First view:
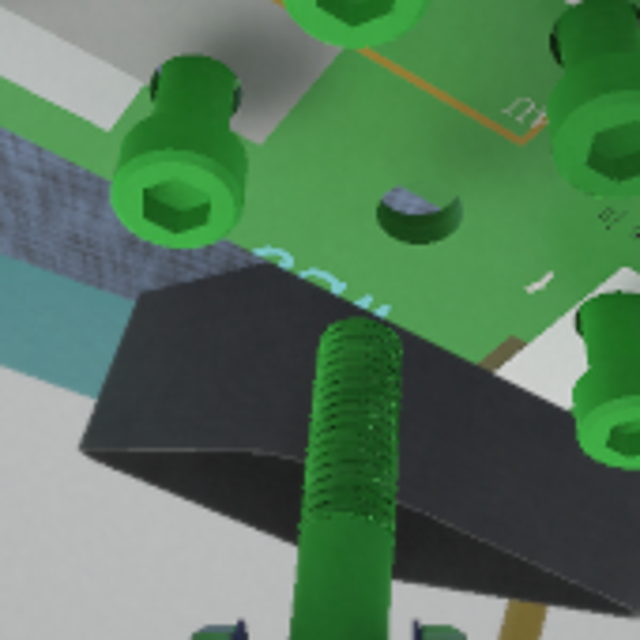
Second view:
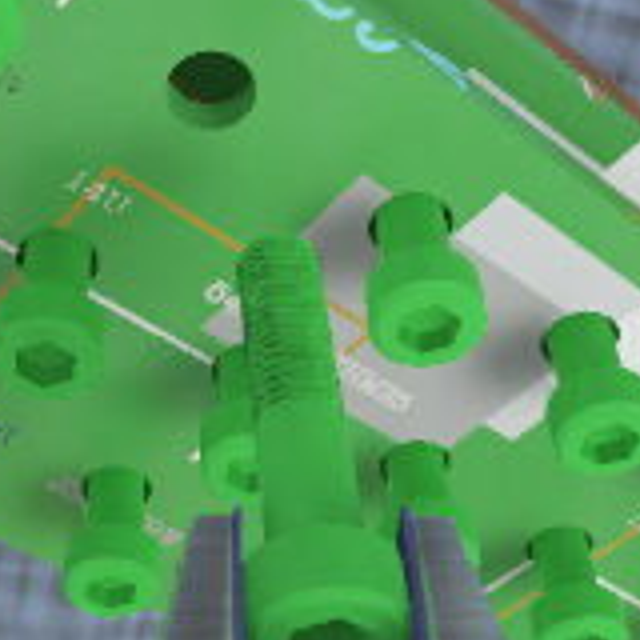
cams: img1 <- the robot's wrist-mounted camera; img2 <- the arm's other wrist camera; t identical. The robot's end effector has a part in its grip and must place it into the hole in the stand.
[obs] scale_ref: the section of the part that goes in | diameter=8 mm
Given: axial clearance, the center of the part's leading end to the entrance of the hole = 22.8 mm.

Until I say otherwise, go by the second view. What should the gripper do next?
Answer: Tilt the part's tail end 2.8 degrees to the left, pivoting on its leading end. Move the part 5.9 mm to the left and 4.6 mm toward the viewer. Then push it straight in.
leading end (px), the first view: (360, 344)
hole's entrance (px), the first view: (419, 213)
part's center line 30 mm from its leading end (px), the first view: (339, 634)
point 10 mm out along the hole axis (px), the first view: (422, 278)
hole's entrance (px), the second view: (210, 91)
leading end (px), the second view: (277, 263)
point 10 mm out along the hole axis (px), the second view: (211, 147)
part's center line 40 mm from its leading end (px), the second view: (325, 612)
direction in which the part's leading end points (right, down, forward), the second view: [-0.05, -0.71, 0.70]
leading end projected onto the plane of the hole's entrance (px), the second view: (268, 126)
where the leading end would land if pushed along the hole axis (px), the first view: (362, 185)
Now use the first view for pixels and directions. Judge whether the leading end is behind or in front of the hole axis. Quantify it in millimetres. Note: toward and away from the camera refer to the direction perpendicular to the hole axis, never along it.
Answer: in front, 4.2 mm
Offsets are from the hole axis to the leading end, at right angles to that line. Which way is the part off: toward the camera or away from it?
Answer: Toward the camera, 4.2 mm.
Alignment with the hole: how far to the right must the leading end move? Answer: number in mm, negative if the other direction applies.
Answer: +6.2
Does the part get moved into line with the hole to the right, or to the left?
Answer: right
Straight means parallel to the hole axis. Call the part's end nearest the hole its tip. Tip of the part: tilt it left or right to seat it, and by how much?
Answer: Left by 2.8°
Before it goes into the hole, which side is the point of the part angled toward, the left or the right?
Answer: It's angled toward the right.
